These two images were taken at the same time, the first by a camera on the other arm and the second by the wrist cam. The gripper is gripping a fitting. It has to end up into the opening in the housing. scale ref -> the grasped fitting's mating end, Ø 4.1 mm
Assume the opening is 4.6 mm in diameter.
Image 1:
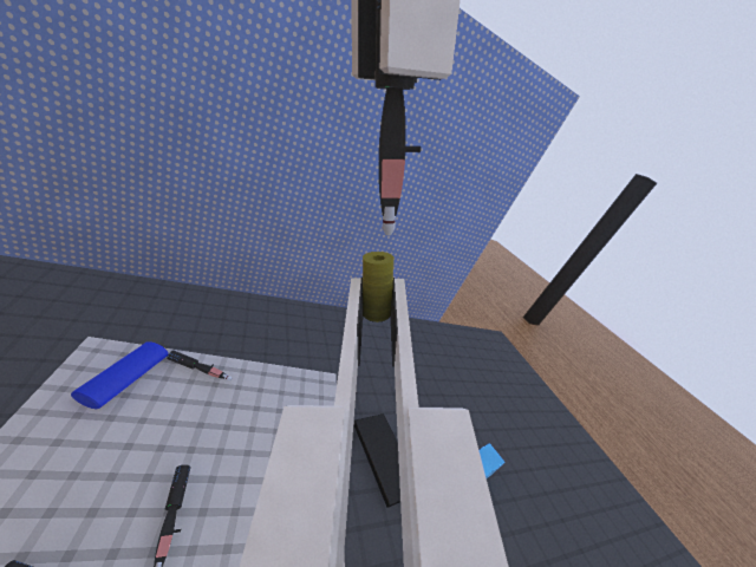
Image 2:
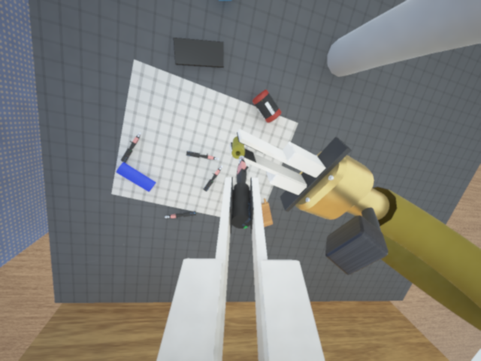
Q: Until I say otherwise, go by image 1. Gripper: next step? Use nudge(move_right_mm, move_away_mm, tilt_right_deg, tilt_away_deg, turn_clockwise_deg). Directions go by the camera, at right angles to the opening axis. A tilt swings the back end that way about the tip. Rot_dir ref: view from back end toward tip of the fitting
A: nudge(-3.1, 1.7, 0, 0, 0)
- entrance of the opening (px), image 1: [378, 257]
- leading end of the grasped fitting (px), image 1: [388, 234]
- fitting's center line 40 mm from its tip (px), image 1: [394, 89]
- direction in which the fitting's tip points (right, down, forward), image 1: [-0.02, 0.88, 0.48]
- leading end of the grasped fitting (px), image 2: [241, 156]
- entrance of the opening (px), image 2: [238, 153]
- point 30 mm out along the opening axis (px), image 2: [237, 173]
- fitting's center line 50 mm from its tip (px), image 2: [241, 199]
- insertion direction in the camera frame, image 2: [0.01, -0.59, 0.81]
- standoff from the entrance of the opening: 9.0 mm
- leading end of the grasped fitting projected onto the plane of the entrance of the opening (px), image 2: [241, 151]
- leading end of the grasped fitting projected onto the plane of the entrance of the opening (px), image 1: [387, 259]
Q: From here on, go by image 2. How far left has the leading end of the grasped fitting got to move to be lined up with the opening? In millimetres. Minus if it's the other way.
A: +3.0
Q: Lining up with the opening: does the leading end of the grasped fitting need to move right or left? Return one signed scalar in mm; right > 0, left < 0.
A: -3.0
